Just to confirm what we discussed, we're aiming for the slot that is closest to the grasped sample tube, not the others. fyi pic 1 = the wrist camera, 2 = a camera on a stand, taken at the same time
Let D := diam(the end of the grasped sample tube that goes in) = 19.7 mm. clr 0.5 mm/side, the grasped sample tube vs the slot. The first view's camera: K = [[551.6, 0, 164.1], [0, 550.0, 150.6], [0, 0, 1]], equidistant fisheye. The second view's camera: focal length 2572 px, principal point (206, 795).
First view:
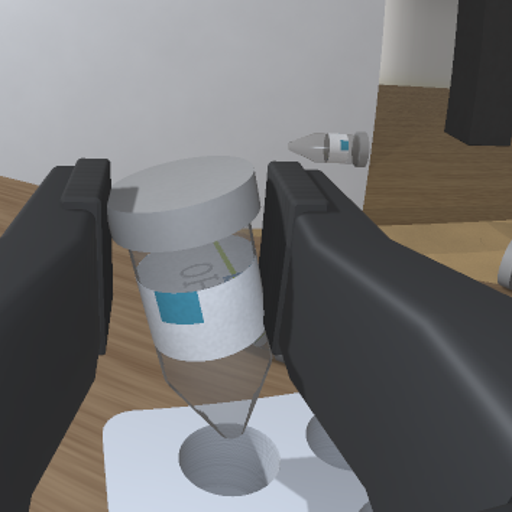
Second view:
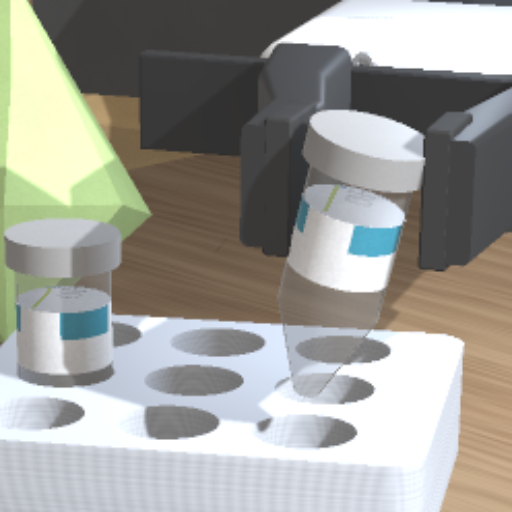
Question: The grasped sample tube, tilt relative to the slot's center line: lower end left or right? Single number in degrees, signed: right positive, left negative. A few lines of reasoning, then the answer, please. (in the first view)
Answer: Lower end at (232, 430)
50 mm back along its center line: (180, 194)
If it were straight, that would be at (258, 191)
The difference has a component of 77.9 px left
At about 6.58 px/mm, that's 77.9 / 6.58 = 11.8 mm
Its top leans asin(11.8 / 50) = 14° that way, so its lower end points right
Answer: +14
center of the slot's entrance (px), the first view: (229, 457)
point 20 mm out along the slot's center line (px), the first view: (239, 386)
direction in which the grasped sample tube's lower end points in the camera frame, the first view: [0.21, 0.95, 0.25]
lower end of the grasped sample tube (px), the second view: (306, 391)
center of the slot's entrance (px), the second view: (304, 431)
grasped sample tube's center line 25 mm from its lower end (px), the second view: (336, 272)
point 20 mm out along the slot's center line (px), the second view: (306, 331)
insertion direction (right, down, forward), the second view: [-0.01, 0.89, 0.45]
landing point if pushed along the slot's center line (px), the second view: (305, 431)
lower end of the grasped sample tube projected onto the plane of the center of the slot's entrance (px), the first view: (228, 456)
